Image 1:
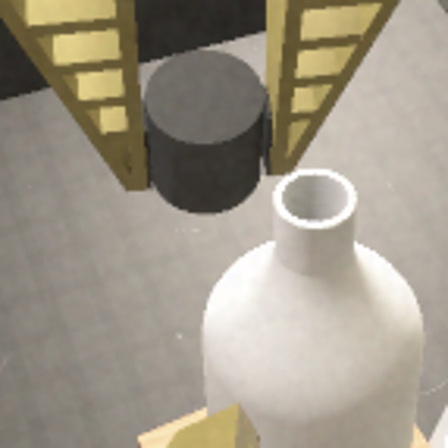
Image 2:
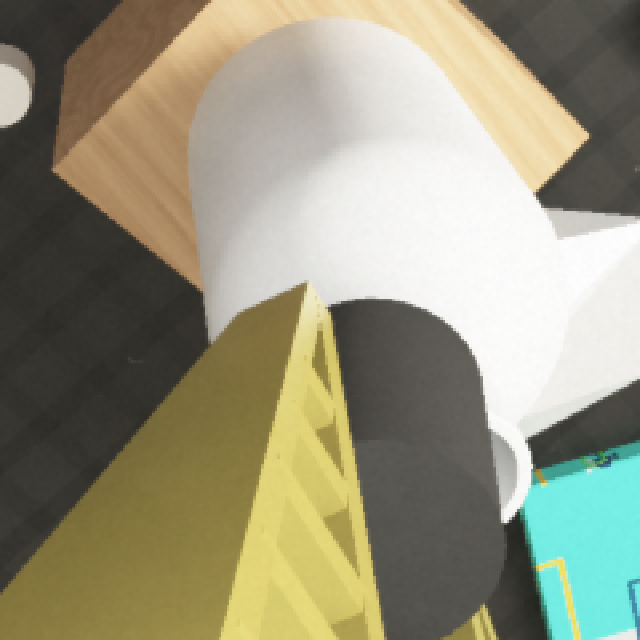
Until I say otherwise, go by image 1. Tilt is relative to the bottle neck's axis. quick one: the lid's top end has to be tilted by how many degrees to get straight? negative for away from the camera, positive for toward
-10°
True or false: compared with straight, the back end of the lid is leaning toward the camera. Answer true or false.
true
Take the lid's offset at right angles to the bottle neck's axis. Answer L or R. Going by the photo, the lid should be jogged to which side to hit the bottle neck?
R
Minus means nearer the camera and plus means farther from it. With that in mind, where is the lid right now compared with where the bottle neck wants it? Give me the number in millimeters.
-5.4 mm
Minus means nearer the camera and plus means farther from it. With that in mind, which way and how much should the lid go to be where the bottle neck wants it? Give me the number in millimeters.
+5.4 mm
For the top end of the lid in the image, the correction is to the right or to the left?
left
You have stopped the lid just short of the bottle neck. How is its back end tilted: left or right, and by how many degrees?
Right, 2°
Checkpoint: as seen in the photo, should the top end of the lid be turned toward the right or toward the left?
left
